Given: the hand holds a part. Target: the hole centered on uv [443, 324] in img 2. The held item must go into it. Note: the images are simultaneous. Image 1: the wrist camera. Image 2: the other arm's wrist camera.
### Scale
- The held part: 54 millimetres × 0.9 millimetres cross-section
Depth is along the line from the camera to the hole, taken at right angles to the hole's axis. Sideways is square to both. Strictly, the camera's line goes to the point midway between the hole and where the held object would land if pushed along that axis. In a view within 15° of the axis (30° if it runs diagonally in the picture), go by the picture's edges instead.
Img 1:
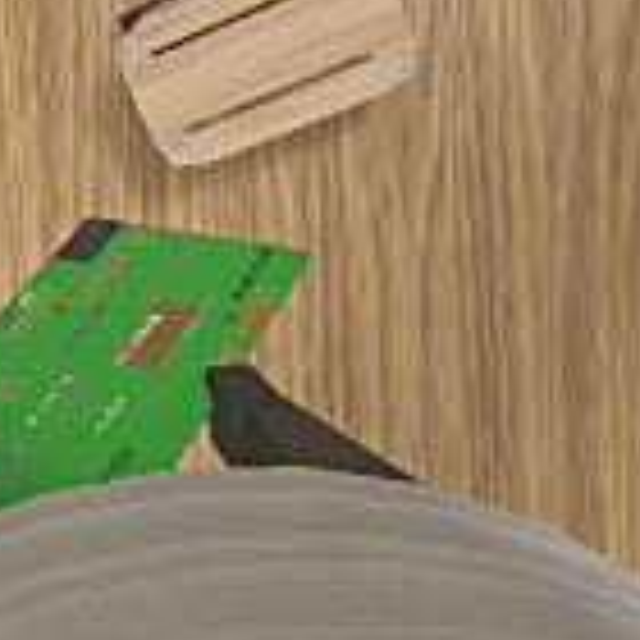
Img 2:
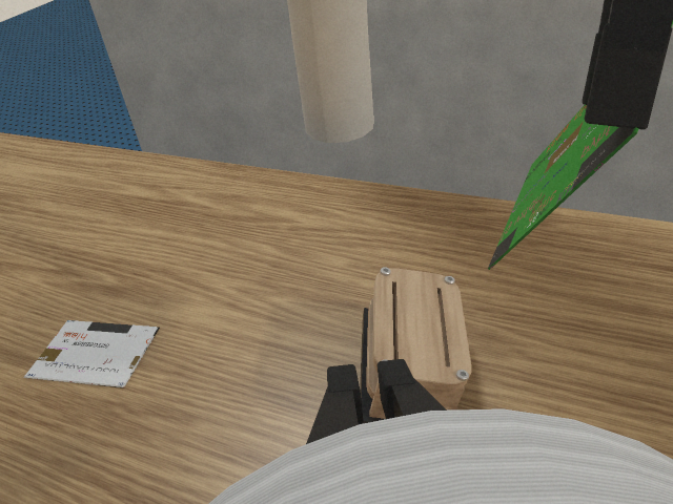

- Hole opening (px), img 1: (275, 94)
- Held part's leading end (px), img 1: (194, 233)
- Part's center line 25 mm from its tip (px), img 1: (142, 298)
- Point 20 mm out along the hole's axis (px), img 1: (275, 110)
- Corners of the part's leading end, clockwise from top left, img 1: (94, 216), (307, 249), (308, 253), (95, 219)
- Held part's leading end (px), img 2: (511, 214)
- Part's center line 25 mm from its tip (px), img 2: (543, 181)
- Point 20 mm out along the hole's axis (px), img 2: (453, 295)
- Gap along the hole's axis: 83.9 mm
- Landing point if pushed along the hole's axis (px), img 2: (456, 357)
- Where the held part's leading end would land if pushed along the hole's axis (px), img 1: (213, 137)

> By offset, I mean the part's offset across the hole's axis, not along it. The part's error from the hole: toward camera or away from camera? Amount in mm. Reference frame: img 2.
Toward camera, 18.2 mm.

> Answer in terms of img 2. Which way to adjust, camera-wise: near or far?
Far.

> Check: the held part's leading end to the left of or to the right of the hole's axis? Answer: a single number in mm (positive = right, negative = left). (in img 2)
11.5

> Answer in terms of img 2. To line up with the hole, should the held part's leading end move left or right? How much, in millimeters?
11.5 mm left

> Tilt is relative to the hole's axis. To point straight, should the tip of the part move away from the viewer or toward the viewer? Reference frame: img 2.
toward

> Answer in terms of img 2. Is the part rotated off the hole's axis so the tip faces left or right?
Left

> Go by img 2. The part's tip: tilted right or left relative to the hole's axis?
Left

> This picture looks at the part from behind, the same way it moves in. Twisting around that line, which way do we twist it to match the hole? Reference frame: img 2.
Counterclockwise.

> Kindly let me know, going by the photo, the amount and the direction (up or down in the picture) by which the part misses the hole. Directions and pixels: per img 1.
Down, 13.8 mm

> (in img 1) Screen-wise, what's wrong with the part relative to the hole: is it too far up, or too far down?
It's too far down on the screen.

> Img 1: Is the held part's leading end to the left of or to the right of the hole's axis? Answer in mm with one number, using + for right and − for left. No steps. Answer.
-16.5

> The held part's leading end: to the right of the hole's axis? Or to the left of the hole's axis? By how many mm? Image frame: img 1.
16.5 mm left
